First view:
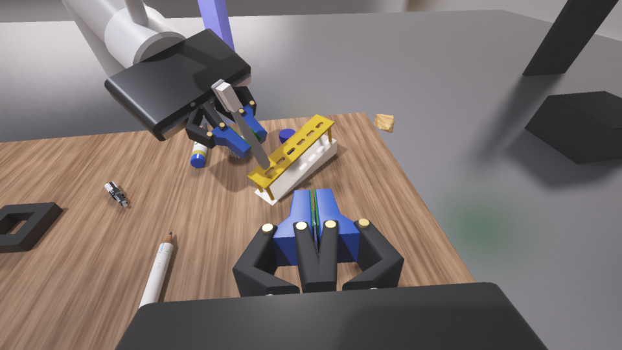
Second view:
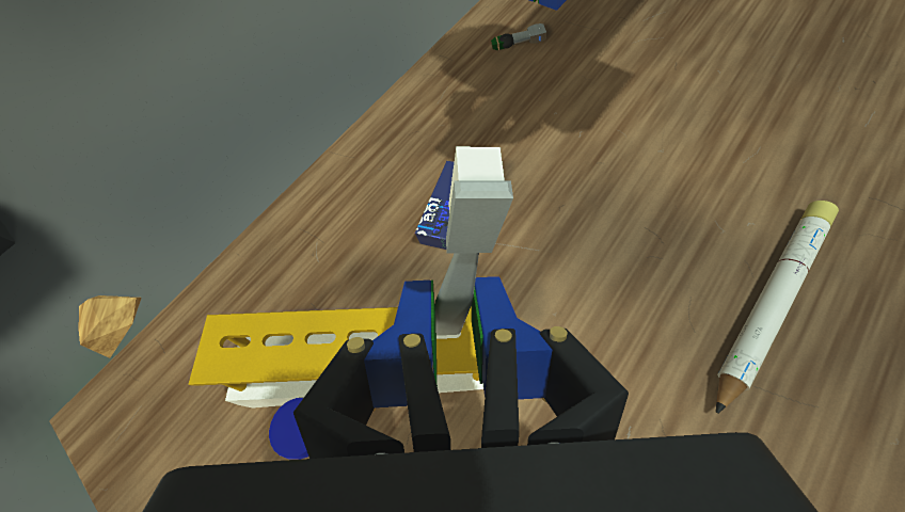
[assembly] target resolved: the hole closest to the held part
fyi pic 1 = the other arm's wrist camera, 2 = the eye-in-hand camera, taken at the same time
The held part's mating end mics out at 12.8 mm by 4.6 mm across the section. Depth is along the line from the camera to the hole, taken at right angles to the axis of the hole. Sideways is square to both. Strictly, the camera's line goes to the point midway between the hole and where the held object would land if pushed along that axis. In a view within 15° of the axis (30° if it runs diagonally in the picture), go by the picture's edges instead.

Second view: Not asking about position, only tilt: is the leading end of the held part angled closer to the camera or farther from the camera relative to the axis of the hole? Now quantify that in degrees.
4.2 degrees farther
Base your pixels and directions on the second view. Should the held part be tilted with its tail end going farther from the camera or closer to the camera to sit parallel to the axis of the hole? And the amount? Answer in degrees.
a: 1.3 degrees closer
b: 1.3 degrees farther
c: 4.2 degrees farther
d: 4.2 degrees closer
c
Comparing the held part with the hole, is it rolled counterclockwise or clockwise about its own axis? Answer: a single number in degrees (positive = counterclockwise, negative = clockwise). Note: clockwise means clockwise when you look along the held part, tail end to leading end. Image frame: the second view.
0.7
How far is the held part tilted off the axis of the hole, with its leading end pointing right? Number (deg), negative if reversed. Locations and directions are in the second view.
-4.3
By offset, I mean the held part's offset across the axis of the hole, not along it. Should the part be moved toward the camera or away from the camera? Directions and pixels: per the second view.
away from the camera
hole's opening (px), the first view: (269, 171)
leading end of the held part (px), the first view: (267, 167)
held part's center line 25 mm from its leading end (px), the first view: (259, 153)
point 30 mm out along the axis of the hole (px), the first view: (262, 153)
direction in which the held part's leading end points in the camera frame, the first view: [0.21, 0.58, 0.78]
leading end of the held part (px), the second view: (445, 332)
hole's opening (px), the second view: (446, 332)
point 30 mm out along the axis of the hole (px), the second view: (445, 308)
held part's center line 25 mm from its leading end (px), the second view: (450, 316)
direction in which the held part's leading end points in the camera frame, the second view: [-0.08, 0.42, 0.90]
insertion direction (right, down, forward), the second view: [0.00, 0.48, 0.87]
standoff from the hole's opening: 5.4 mm
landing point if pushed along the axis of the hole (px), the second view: (446, 335)
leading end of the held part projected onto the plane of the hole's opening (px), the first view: (268, 170)
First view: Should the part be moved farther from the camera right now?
No
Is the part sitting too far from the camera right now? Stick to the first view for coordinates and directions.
Yes
